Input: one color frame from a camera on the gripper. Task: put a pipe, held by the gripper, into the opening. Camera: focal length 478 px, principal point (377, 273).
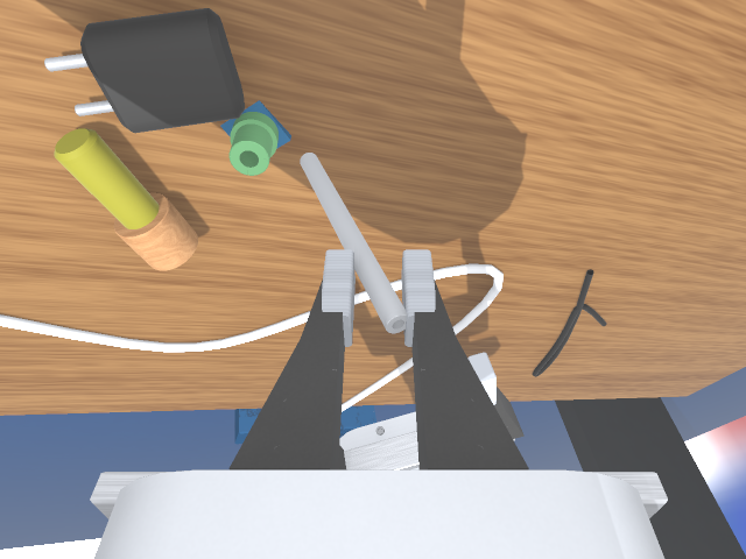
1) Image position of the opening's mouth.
(249, 159)
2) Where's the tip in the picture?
(308, 160)
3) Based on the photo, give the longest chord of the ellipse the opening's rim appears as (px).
20 px
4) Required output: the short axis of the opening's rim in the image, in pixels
16 px
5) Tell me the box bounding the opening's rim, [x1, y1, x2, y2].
[239, 150, 258, 167]
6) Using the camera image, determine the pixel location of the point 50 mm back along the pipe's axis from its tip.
(347, 231)
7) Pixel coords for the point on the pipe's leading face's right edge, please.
(317, 161)
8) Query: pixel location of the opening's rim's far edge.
(248, 167)
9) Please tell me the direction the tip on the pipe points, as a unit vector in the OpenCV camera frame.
[-0.36, -0.63, 0.69]
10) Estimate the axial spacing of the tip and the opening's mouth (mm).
10 mm
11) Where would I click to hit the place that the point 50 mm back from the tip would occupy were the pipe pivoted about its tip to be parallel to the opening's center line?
(302, 238)
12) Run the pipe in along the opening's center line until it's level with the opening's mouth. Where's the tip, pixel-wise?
(309, 149)
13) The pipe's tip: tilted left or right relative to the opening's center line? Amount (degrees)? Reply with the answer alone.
left, 16°
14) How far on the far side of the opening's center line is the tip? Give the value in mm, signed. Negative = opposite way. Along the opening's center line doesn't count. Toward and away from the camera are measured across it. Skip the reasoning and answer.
-11
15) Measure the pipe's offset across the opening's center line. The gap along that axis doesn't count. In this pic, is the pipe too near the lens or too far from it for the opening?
Too near
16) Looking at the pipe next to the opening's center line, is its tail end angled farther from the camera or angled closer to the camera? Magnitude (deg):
closer, 6°
